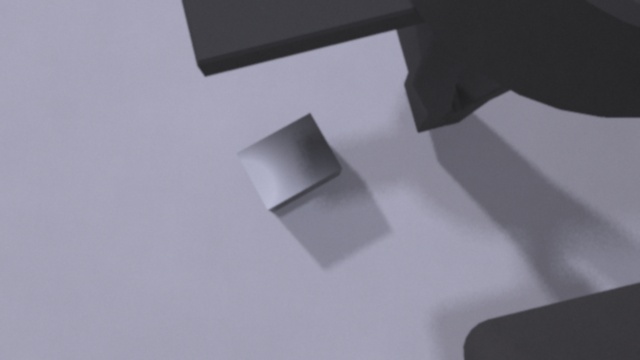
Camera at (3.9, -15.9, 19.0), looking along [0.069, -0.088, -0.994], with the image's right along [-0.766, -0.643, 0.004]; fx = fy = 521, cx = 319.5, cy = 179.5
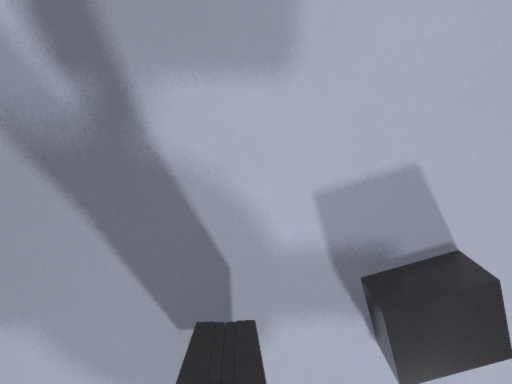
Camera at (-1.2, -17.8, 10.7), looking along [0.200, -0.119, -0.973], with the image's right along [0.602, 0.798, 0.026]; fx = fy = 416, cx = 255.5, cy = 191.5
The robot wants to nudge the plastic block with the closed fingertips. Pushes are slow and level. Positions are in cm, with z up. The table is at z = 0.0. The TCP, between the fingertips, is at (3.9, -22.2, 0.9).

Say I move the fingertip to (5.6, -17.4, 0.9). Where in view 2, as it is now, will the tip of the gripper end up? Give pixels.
(412, 298)

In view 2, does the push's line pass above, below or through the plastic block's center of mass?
Above it

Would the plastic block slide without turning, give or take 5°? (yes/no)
no

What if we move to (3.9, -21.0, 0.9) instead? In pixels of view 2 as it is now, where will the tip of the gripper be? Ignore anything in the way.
(265, 326)
